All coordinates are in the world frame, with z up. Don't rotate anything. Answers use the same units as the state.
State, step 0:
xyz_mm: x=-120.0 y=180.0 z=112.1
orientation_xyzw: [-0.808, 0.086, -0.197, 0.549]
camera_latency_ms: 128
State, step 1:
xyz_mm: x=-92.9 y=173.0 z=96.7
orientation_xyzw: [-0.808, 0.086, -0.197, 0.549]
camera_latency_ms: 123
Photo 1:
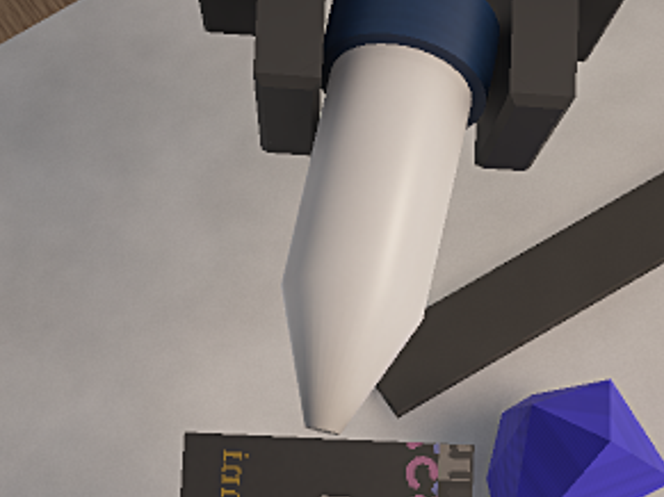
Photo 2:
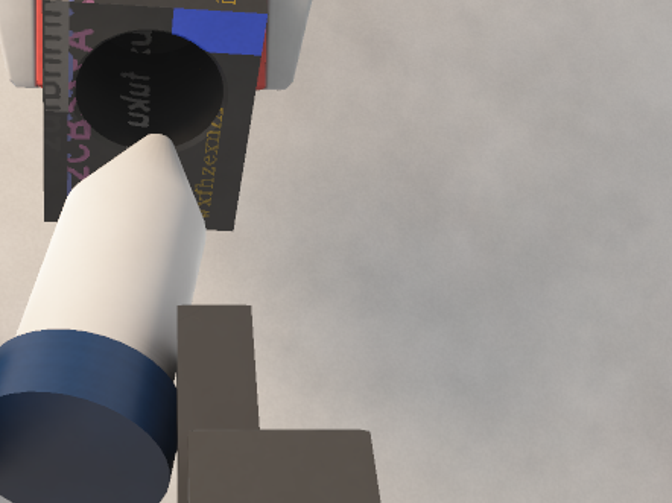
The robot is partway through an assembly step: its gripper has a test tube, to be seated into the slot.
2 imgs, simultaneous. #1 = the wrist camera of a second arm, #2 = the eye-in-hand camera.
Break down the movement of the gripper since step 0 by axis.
x=27.1 y=-7.0 z=-15.4
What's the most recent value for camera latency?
123 ms
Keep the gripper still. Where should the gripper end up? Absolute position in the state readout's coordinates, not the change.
x=-92.9 y=173.0 z=96.7
